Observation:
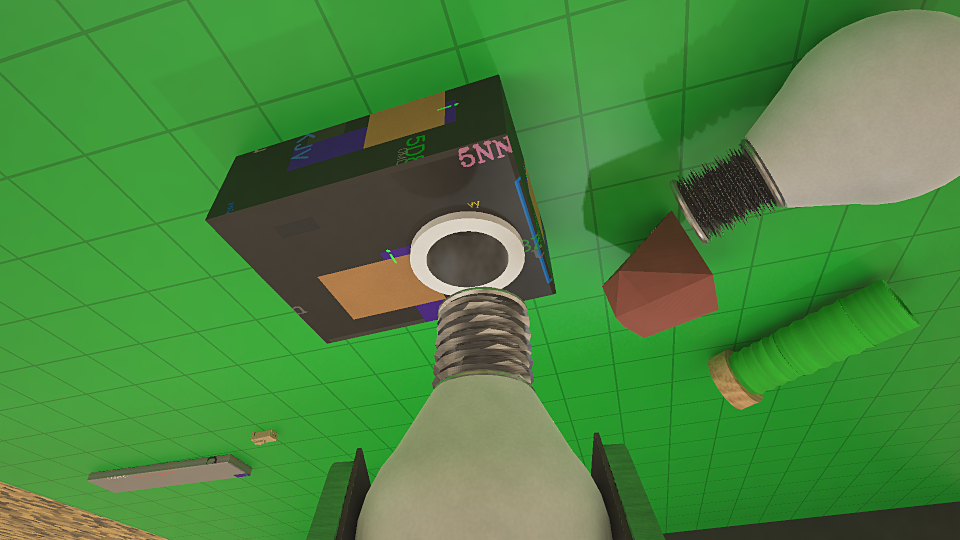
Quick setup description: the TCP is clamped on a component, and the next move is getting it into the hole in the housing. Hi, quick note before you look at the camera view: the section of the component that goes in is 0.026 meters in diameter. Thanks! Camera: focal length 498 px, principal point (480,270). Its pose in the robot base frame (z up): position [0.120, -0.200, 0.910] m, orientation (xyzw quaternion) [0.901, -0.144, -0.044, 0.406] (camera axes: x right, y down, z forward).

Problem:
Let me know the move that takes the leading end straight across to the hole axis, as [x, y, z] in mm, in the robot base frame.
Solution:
[-6.6, -8.0, 0.0]
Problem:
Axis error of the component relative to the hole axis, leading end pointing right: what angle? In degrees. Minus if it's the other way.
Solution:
2
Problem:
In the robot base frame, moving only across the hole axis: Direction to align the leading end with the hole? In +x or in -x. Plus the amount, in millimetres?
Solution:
-x, 7 mm
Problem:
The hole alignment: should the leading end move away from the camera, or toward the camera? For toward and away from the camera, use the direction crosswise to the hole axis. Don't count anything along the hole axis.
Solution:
away
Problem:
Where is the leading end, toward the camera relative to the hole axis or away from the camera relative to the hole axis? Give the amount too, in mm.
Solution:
toward, 10 mm
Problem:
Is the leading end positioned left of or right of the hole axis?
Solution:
right
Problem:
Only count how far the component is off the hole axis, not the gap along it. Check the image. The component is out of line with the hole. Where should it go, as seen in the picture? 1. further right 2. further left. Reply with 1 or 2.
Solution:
2
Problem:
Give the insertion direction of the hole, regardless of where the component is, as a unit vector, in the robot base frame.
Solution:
[0.00, 0.00, -1.00]
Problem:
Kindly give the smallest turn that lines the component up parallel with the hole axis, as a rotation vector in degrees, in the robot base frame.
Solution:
[-2, 3, 0]
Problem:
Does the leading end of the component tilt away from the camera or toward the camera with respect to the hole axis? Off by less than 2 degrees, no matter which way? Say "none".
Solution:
toward
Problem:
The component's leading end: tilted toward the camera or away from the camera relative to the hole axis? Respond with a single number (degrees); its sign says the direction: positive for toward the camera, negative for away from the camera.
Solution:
3
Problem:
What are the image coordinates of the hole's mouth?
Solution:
(467,260)
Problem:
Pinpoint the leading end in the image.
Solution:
(483,312)
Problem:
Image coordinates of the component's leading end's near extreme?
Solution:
(482,286)
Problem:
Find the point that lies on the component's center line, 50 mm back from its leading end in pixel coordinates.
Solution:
(483,503)
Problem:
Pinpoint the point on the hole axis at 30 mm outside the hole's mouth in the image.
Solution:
(469,336)
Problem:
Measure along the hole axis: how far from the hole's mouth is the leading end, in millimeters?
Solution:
29 mm
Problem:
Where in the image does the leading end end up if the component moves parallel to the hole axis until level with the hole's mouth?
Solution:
(479,240)
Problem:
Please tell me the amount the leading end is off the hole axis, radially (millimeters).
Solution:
10 mm
